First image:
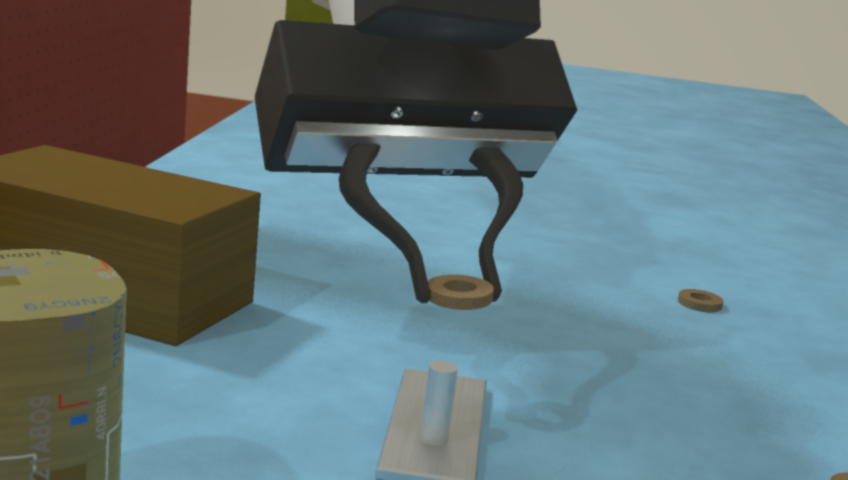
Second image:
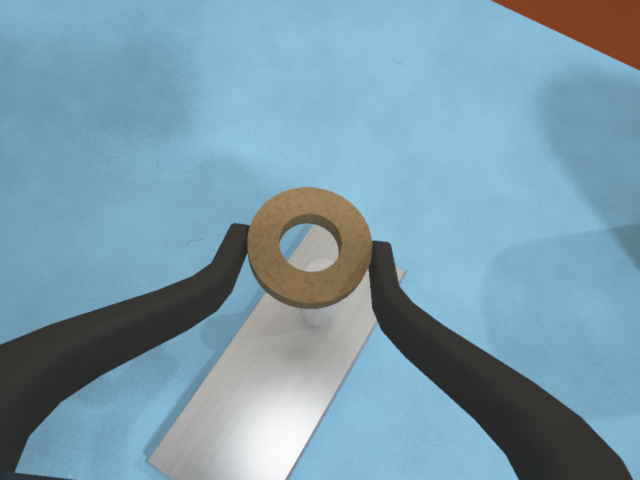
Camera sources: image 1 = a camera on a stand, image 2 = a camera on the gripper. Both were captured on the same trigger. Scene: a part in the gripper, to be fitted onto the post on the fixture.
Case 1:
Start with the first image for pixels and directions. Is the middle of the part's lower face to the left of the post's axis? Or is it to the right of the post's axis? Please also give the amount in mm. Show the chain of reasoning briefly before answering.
Leading end at (459,297), post at (443,366)
Gap along the axis ≈ 26.2 mm
Pushed straight on, it lands at (450,361)
Its miss has a component of 6.5 px to the right
Scale that way ≈ 2.63 px/mm
Offset = 6.5 / 2.63 = 2.5 mm
Final answer: Right, 2.5 mm
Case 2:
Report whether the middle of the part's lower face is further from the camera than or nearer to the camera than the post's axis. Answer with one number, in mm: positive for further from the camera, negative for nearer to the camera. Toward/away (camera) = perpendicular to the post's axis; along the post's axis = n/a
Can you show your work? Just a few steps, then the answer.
The first image: leading end at (459,297), post at (443,366)
The second image: leading end at (308,250), post at (323,278)
Let g be the gap along the axis, d the offset away from the first image's camera, and s the offset to the right in the first image
s ≈ 2.5 mm
In the first image it looks 26.1 mm out along the axis: 0.92 g + 0.4 d = 26.1
In the second image it looks 5.0 mm out along the axis: 0.34 g - 0.89 d + 0.31 s = 5.0
Solving: g = 26.1 mm, d = 5.2 mm
Final answer: 5.2
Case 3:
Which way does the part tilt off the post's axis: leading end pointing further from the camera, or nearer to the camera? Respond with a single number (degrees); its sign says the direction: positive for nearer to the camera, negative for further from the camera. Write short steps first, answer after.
If it were straight, the part would be seen about 70° from end-on
It's seen about 69° from end-on
Its upper end leans 70 - 69 = 1° nearer to the camera, so its leading end points further from the camera
Final answer: -1
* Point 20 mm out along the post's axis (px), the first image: (449,317)
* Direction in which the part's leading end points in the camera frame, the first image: [-0.06, 0.95, 0.31]
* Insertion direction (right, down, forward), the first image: [-0.11, 0.95, 0.29]
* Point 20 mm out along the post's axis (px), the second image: (329,248)
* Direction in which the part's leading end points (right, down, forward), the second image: [-0.11, 0.40, 0.91]
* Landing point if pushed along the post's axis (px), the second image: (304,290)
